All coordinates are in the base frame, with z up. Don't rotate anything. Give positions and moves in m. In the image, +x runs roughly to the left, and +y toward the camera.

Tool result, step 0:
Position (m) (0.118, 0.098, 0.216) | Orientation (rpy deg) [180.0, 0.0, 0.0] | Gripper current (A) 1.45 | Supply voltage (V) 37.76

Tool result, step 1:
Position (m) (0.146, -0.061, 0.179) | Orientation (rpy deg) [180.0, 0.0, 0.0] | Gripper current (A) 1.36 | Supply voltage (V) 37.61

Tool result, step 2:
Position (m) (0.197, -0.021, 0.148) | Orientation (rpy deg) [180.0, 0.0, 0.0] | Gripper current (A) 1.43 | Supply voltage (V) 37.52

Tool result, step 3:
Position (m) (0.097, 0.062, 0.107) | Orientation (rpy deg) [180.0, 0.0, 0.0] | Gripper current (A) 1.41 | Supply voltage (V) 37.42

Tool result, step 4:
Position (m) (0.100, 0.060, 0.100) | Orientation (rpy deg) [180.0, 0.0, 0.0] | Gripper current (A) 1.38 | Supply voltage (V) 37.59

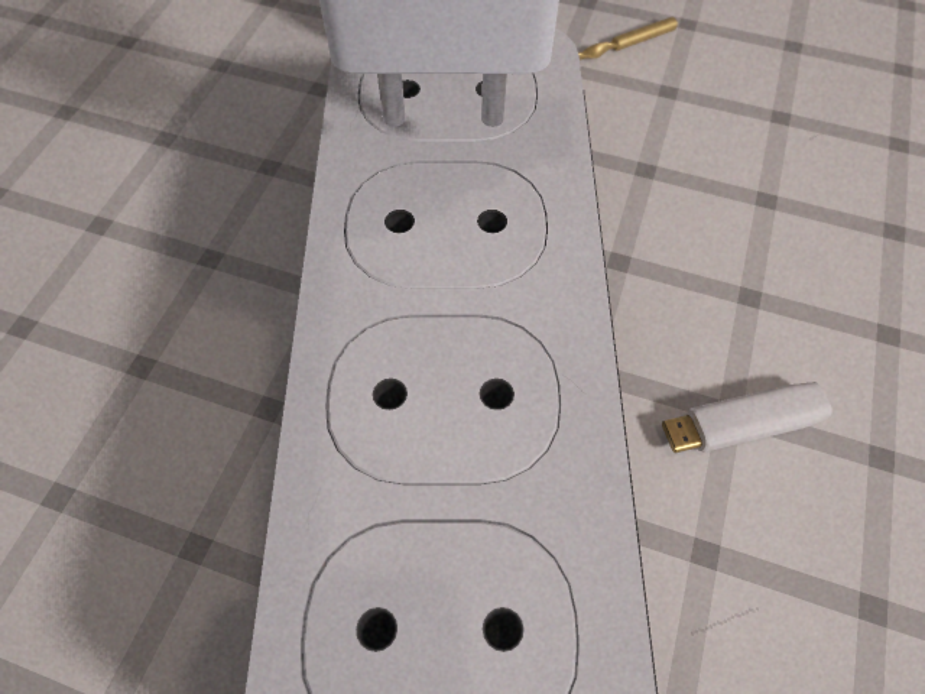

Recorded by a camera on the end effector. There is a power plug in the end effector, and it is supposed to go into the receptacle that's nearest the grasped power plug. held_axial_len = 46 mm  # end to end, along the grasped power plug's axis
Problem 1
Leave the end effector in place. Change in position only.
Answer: (0.000, 0.000, 0.000)
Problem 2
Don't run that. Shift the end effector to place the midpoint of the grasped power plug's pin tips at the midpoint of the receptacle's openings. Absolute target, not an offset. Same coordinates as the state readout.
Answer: (0.100, 0.072, 0.084)
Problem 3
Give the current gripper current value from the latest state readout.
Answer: 1.38 A
